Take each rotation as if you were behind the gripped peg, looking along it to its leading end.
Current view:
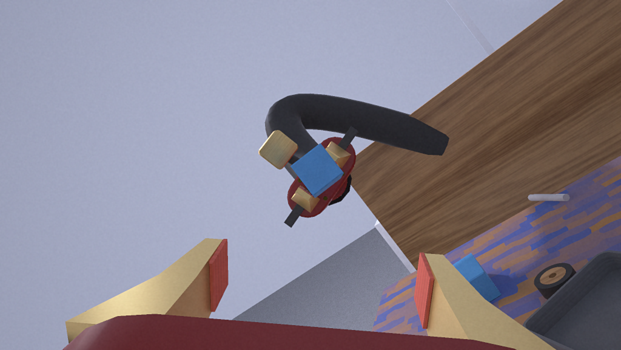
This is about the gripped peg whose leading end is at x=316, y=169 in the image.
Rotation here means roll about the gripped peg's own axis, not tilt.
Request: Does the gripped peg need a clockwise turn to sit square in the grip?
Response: yes
